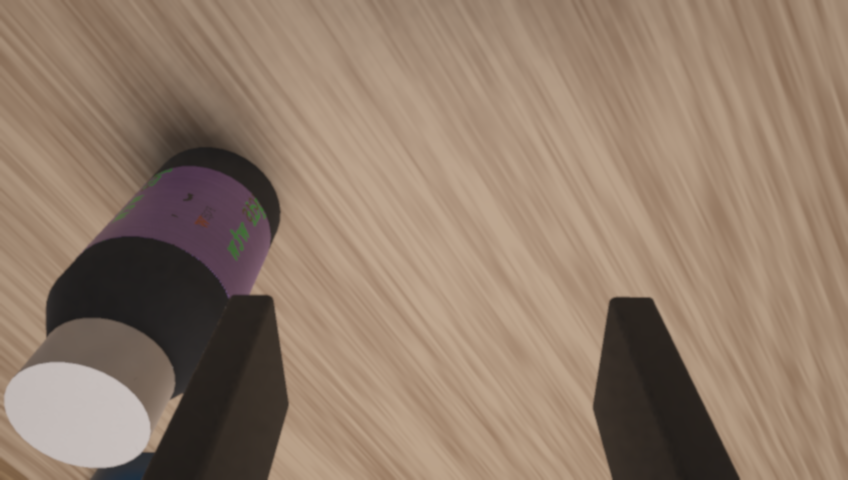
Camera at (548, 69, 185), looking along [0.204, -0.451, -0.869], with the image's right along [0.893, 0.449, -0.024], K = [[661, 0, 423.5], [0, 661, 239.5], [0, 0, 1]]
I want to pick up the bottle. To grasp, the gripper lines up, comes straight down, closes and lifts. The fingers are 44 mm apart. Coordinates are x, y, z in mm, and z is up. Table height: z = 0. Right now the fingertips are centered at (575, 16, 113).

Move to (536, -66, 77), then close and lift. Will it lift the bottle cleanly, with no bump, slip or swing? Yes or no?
No
